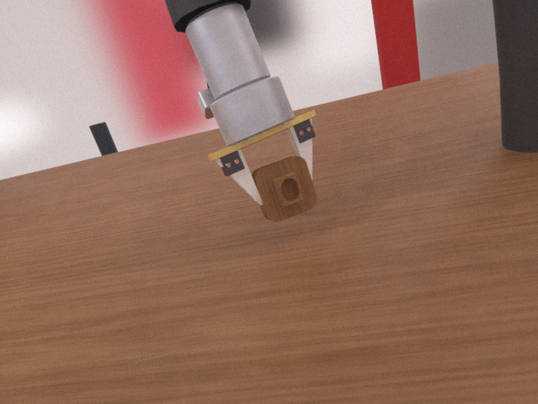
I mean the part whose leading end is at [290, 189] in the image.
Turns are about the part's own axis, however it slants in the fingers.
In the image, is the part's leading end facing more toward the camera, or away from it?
toward
